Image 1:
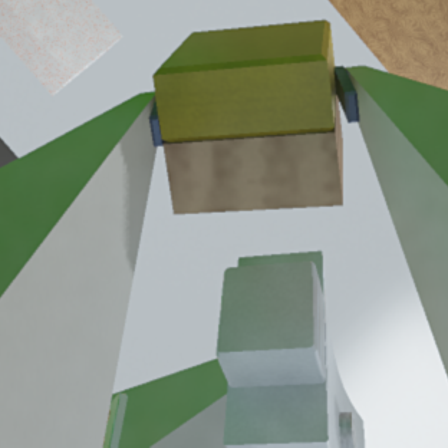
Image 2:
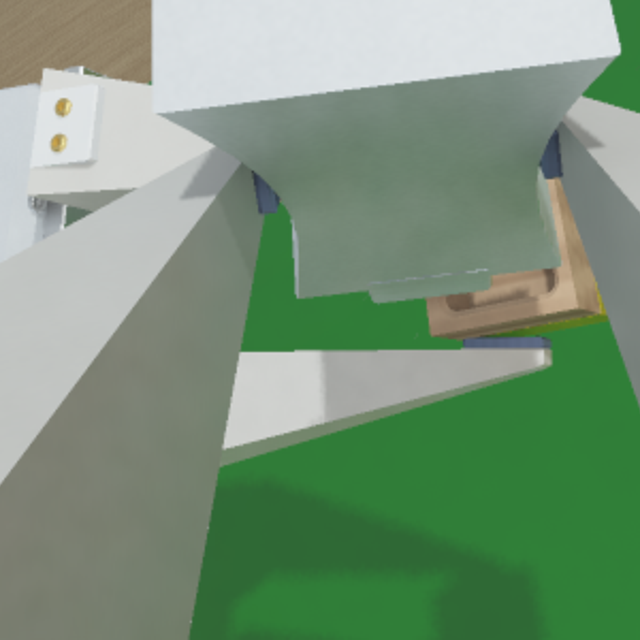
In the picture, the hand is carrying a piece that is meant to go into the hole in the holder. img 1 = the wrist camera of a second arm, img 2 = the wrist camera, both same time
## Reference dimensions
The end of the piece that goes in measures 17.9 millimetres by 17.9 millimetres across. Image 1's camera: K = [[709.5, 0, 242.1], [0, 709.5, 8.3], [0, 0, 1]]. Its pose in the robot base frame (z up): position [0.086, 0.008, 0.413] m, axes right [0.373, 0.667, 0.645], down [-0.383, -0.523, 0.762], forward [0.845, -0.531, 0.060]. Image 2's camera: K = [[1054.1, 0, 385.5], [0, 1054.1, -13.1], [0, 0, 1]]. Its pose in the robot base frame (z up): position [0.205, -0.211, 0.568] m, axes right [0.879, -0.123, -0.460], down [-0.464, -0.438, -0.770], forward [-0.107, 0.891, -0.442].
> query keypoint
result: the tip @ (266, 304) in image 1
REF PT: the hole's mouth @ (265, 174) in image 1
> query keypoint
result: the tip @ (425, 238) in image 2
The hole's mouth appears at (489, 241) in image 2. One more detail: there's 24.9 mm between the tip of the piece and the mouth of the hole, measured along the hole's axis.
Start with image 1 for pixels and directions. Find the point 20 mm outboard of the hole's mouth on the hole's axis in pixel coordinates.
(279, 278)
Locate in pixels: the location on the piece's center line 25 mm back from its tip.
(290, 376)
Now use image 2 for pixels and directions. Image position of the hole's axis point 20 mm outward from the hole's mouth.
(438, 224)
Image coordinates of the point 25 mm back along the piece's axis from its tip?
(415, 190)
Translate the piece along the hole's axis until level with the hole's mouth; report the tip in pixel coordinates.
(490, 258)
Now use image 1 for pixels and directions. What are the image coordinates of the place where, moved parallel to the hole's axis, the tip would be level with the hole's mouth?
(249, 176)
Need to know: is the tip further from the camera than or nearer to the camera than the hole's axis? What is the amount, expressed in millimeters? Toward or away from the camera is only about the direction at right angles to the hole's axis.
Further, 0.2 mm
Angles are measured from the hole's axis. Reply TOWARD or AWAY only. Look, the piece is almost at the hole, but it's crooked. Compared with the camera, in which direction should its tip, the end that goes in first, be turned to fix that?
AWAY
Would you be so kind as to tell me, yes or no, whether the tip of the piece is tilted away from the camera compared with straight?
No
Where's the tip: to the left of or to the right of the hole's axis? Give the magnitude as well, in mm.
Left, 2.8 mm
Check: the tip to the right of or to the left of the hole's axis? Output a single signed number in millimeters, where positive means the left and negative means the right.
2.8
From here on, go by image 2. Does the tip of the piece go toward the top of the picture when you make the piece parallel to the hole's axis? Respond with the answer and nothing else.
Yes
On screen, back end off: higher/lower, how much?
Higher, 13°
